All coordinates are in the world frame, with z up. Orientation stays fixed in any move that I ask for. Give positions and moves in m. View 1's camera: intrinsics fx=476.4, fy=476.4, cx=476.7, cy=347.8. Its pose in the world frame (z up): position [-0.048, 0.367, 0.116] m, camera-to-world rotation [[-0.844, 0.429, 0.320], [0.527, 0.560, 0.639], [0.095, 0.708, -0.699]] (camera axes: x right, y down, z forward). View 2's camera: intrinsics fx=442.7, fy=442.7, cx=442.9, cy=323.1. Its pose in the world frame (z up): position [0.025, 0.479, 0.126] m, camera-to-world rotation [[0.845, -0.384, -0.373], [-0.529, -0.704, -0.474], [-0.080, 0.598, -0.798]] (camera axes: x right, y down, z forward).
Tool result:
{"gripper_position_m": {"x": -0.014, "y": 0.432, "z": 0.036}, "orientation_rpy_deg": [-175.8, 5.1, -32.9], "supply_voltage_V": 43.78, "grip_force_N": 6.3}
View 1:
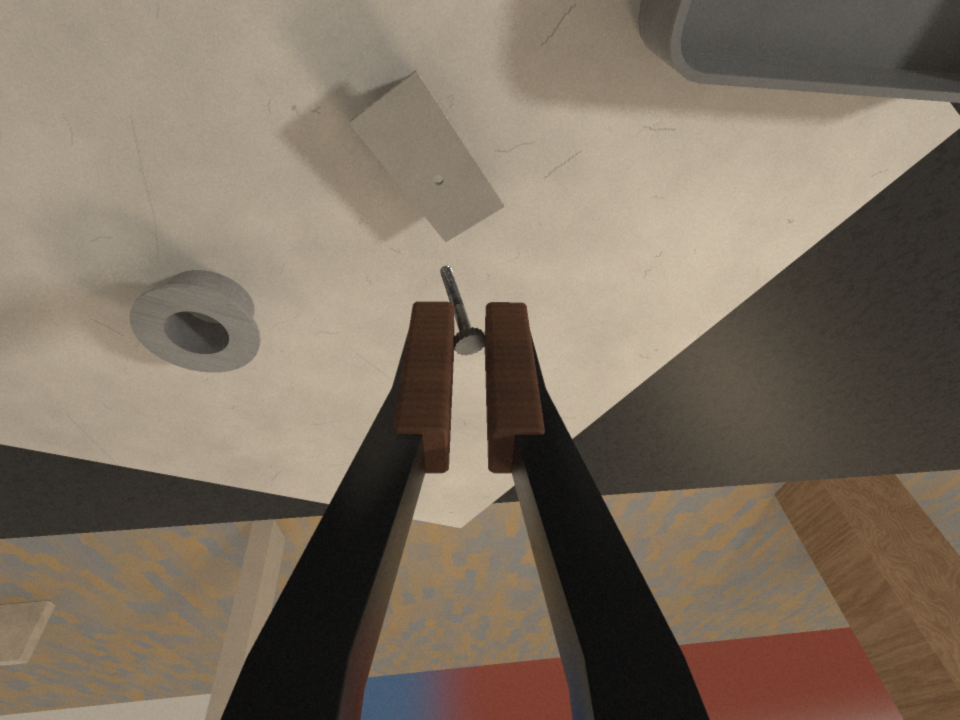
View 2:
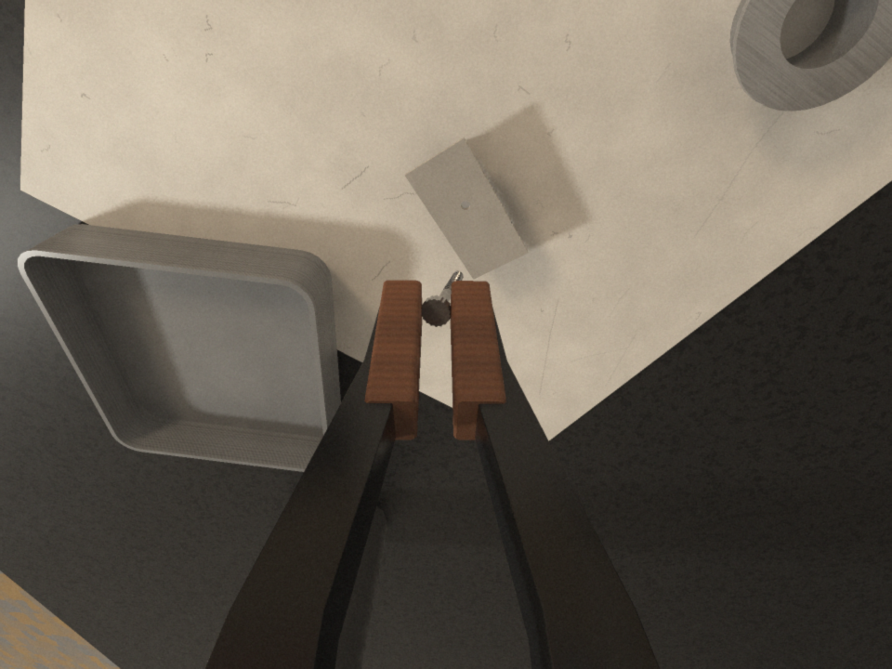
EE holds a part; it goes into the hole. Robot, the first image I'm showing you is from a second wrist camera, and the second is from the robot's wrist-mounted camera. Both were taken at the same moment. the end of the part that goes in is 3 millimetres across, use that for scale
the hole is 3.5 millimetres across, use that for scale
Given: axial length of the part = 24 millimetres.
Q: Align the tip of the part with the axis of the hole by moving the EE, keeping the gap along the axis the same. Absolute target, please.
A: {"x": -0.014, "y": 0.433, "z": 0.036}
